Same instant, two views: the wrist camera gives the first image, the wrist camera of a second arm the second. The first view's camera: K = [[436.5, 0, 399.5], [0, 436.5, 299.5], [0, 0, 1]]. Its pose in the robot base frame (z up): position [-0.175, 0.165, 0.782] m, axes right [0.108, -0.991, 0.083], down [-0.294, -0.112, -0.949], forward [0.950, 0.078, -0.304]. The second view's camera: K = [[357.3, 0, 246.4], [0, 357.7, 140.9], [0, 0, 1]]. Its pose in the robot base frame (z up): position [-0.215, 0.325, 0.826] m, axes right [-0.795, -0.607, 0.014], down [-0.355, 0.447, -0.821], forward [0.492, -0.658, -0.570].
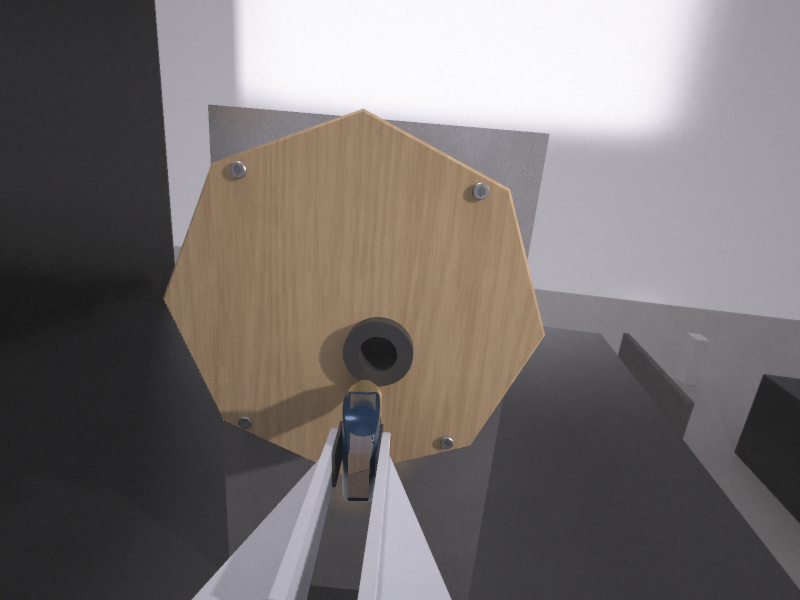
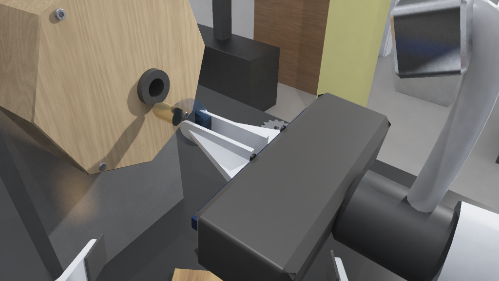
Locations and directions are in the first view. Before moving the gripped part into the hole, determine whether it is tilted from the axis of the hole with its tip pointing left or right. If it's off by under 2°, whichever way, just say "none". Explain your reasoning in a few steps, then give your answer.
Tip at (365, 388)
30 mm back along its center line: (361, 442)
If it were straight, that would be at (353, 436)
The difference has a component of 9.4 px right
At about 3.21 px/mm, that's 9.4 / 3.21 = 2.9 mm
Its tail end leans asin(2.9 / 30) = 6° that way, so its tip points left
=> left
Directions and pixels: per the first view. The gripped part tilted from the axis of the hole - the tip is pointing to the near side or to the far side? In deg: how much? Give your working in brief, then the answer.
If it were straight, the gripped part would be seen about 30° from end-on
It's seen about 34° from end-on
Its tail end leans 34 - 30 = 4° to the far side, so its tip points to the near side
=> near side, 4°
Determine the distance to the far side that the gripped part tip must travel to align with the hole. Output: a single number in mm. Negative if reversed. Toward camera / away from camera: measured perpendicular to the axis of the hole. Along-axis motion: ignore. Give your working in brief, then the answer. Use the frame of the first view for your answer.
The first view: tip at (365, 388), hole at (377, 354)
The second view: tip at (155, 108), hole at (156, 88)
Let g be the gap along the axis, d the offset away from the first view's camera, and s the offset to the right in the first view
s ≈ -1.6 mm
In the first view it looks 13.3 mm out along the axis: 0.43 g + 0.9 d + 0.01 s = 13.3
In the second view it looks 4.0 mm out along the axis: 0.73 g + 0.32 d + 0.6 s = 4.0
Solving: g = 0.4 mm, d = 14.6 mm
=> -14.6
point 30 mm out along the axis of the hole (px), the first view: (368, 396)
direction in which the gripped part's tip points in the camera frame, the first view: [-0.03, -0.38, 0.92]
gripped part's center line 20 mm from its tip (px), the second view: (178, 117)
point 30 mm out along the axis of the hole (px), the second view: (189, 100)
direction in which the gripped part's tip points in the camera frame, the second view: [-0.87, -0.35, 0.34]
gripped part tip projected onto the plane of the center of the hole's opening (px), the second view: (155, 108)
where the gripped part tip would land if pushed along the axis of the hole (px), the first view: (365, 387)
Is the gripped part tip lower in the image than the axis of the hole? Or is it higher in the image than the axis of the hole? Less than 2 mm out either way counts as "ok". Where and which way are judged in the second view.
lower
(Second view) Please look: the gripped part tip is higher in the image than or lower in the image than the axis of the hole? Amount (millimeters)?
lower, 13.3 mm
